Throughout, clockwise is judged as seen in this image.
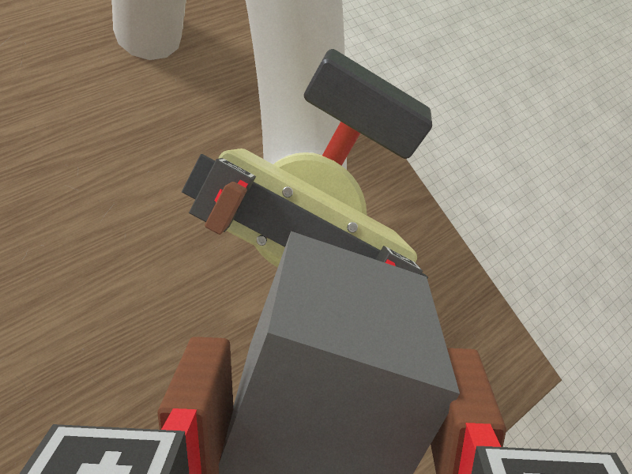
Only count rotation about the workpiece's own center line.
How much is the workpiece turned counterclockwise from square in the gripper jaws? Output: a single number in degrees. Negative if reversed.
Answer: -18
